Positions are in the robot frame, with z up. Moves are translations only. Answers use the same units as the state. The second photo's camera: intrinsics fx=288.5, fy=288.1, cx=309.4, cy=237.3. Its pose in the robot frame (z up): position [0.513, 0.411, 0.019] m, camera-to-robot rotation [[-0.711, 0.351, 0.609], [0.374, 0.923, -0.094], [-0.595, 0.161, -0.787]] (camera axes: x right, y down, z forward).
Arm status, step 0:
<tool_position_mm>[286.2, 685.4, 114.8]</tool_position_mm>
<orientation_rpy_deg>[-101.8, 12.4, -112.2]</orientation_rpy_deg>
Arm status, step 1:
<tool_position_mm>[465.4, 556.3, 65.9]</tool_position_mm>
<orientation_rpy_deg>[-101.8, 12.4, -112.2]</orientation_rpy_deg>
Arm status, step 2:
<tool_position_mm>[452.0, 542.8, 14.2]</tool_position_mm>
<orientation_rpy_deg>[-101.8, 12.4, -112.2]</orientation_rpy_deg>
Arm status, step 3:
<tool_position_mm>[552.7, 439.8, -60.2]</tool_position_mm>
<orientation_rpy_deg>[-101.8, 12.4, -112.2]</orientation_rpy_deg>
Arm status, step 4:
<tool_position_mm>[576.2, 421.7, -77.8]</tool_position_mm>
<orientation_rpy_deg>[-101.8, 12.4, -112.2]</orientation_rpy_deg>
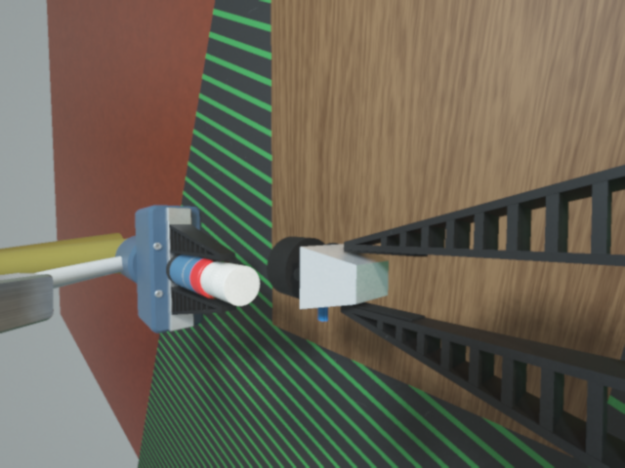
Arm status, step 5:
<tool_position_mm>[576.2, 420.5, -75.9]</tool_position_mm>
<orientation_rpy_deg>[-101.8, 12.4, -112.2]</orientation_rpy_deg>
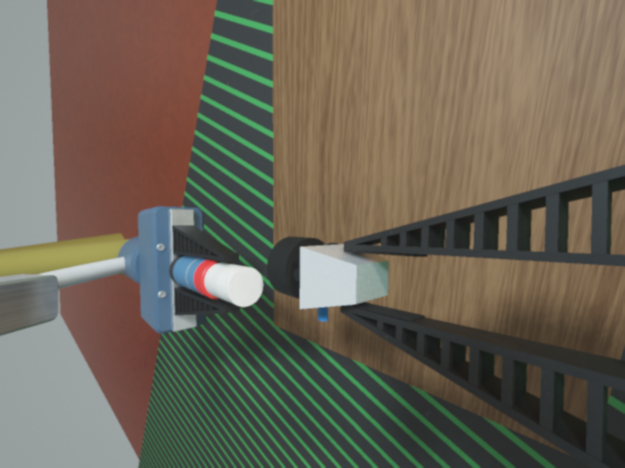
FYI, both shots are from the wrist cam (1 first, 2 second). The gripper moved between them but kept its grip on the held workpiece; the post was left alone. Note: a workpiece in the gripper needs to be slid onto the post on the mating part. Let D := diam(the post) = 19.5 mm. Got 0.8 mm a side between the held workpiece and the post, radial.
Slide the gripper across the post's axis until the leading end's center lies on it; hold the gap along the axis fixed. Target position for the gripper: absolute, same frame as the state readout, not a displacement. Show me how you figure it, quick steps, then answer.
Now at [576.2, 420.5, -75.9]
Move by [6.0, 7.4, 15.7]
x: 576.2 + 6.0 = 582.2
y: 420.5 + 7.4 = 427.9
z: -75.9 + 15.7 = -60.2
Answer: [582.2, 427.9, -60.2]
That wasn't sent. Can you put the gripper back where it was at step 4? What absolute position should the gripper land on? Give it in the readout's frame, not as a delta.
[576.2, 421.7, -77.8]
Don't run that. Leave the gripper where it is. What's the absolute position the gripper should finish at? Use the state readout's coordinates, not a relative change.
[576.2, 420.5, -75.9]
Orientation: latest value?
[-101.8, 12.4, -112.2]
